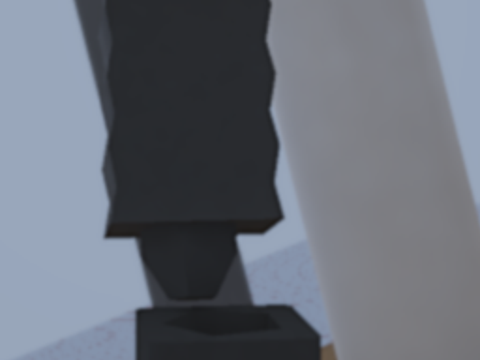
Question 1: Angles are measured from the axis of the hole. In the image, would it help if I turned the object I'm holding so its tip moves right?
No

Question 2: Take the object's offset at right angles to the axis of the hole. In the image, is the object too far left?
Yes

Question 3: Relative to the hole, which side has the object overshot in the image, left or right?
Left

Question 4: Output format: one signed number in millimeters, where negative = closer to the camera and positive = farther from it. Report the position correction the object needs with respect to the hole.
-6

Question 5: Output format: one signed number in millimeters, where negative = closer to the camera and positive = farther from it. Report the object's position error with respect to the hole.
6

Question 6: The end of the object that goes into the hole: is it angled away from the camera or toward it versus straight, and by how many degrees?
Toward the camera, 16°

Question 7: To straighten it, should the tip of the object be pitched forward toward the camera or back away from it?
The tip should be pitched back away from the camera.
